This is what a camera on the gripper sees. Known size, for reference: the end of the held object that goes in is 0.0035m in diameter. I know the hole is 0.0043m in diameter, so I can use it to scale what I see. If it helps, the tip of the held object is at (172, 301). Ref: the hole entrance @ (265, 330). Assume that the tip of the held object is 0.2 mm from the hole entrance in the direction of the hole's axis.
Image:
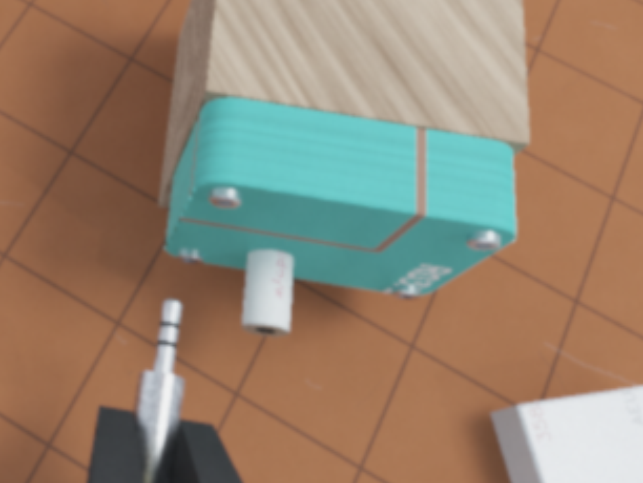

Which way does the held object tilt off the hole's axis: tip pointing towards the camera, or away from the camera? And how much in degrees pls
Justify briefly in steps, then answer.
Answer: If it were straight, the held object would be seen about 76° from end-on
It's seen about 75° from end-on
Its tail end leans 76 - 75 = 1° towards the camera, so its tip points away from the camera
Answer: 1 degree away
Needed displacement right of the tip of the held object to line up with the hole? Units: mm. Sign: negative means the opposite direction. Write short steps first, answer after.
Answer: Tip at (172, 301), hole at (265, 330)
Gap along the axis ≈ 0.2 mm
Pushed straight in, it lands at (173, 300)
Its miss has a component of 94.6 px left
Scale that way ≈ 5.28 px/mm
Offset = 94.6 / 5.28 = 17.9 mm
Answer: +17.9
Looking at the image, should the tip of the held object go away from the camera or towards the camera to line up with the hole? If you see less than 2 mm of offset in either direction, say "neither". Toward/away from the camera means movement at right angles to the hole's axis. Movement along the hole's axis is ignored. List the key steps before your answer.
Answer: Tip at (172, 301), hole at (265, 330)
Gap along the axis ≈ 0.2 mm
Pushed straight in, it lands at (173, 300)
Its miss has a component of 18.5 px towards the camera
Scale that way ≈ 1.28 px/mm
Offset = 18.5 / 1.28 = 14.5 mm
Answer: Away
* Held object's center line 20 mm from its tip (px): (157, 411)
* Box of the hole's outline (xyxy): [254, 327, 276, 333]
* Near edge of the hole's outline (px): (266, 327)
